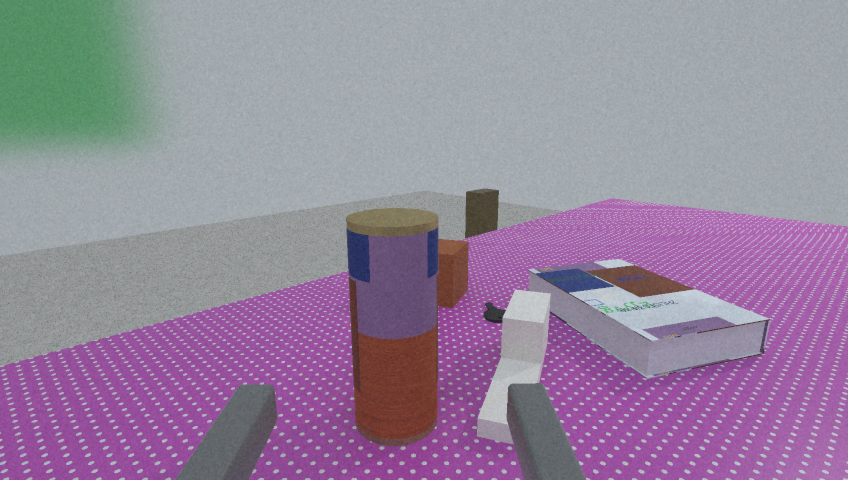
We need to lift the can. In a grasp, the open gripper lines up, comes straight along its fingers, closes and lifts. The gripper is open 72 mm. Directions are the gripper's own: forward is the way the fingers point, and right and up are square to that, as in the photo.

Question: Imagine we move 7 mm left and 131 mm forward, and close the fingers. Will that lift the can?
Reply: Yes.

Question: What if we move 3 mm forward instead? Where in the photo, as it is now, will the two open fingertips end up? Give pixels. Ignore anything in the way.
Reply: (280, 396) and (504, 395)

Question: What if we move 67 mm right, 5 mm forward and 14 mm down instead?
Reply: (486, 431) and (703, 430)

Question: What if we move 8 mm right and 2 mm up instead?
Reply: (300, 395) and (531, 394)

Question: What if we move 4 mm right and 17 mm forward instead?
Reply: (302, 373) and (508, 372)

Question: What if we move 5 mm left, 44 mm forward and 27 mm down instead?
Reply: (301, 395) and (473, 395)

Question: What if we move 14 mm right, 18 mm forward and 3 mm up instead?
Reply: (332, 362) and (538, 362)

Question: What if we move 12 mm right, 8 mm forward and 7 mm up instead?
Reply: (319, 367) and (540, 366)

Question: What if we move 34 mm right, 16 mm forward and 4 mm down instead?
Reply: (390, 385) and (596, 385)
